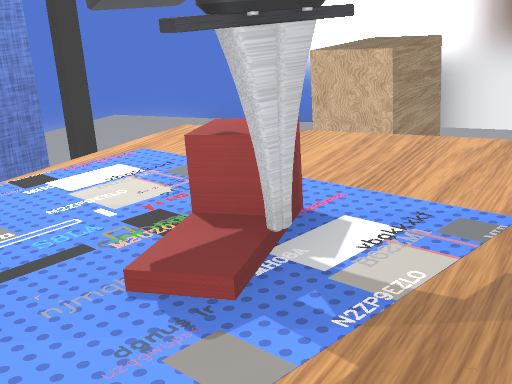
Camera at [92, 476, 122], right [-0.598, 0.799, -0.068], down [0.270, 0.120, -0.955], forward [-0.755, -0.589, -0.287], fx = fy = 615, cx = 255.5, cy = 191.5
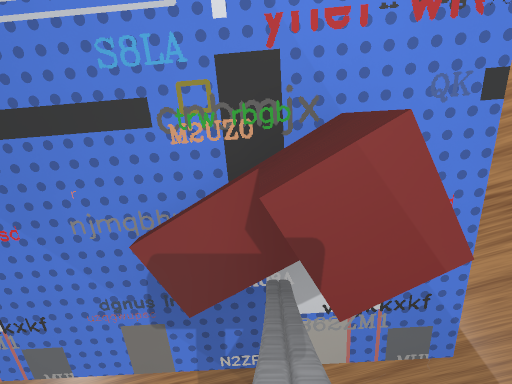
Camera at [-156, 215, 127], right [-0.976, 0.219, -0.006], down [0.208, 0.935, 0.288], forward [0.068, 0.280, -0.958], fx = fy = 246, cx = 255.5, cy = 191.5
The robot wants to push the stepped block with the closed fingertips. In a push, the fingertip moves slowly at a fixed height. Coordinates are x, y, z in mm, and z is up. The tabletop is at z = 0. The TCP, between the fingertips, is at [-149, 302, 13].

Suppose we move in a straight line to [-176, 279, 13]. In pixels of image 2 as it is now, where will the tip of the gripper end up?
[322, 236]

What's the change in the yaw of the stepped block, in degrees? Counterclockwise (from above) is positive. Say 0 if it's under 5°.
18

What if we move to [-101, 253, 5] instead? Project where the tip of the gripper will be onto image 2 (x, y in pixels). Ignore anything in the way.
[172, 213]

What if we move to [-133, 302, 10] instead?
[250, 285]

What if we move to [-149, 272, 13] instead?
[266, 235]

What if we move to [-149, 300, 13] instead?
[277, 281]

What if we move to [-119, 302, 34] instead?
[219, 323]

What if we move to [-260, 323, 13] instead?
[489, 279]
